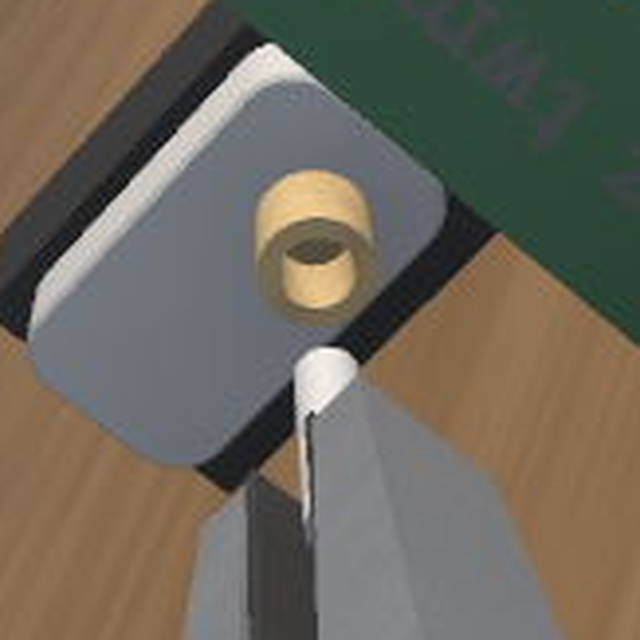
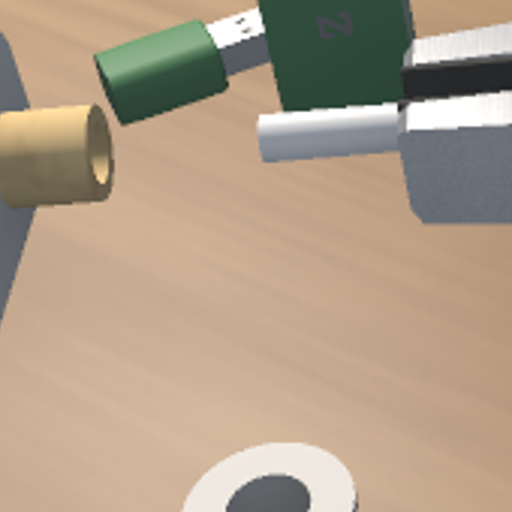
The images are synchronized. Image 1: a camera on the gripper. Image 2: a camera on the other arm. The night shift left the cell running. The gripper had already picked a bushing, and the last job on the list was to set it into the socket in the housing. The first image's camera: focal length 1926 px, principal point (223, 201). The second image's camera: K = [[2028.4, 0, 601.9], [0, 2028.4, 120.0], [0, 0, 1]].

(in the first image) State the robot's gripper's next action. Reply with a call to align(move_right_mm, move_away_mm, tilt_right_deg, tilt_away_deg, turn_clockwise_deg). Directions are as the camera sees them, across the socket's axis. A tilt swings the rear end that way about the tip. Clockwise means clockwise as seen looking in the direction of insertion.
align(0.1, 0.0, 0, 0, 0)
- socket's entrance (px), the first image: (317, 273)
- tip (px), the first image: (327, 376)
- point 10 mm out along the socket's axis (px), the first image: (321, 311)
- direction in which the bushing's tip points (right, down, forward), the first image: [0.00, -0.41, 0.91]
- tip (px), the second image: (263, 138)
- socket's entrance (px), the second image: (99, 152)
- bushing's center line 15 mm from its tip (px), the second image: (360, 130)
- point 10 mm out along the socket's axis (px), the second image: (164, 147)
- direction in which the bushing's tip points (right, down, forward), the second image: [-1.00, 0.08, 0.03]
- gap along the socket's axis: 2.52 cm
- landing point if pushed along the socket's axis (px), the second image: (99, 153)
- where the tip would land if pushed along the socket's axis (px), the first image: (316, 273)
